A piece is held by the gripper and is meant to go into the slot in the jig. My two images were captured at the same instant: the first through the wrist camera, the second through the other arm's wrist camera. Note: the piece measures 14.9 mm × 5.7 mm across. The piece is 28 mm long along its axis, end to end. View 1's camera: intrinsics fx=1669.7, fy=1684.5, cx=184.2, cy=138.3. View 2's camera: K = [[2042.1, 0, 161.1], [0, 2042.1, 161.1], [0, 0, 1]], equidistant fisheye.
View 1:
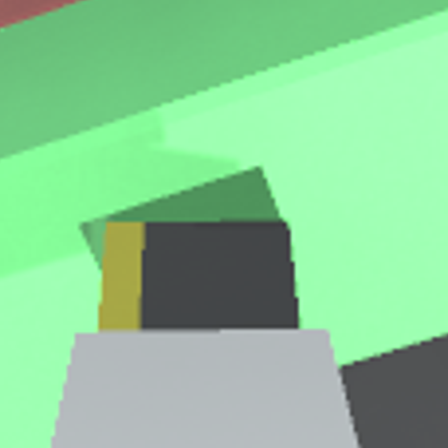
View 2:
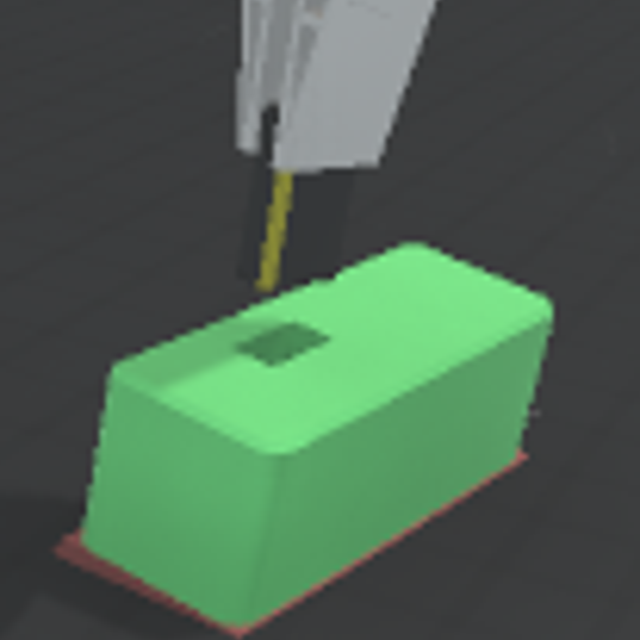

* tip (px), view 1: (197, 249)
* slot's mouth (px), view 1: (184, 230)
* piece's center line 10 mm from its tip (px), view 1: (198, 316)
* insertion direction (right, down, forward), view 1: [-0.01, -0.48, 0.88]
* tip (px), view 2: (285, 280)
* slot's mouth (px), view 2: (283, 343)
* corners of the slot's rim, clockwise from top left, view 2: (230, 347), (293, 320), (334, 339), (271, 367)
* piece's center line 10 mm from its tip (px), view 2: (296, 218)
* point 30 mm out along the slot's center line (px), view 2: (321, 159)
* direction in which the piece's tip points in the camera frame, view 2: [-0.14, 0.94, 0.32]
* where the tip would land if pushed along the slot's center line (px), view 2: (274, 332)
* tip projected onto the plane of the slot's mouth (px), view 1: (196, 194)

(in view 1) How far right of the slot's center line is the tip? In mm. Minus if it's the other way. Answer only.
1.1

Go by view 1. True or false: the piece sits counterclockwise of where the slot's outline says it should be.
False.

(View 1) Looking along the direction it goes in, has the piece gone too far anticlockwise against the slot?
No

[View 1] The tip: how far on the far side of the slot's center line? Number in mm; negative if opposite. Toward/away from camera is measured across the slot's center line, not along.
-3.7

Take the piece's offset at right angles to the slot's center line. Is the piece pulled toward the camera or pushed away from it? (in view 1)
pulled
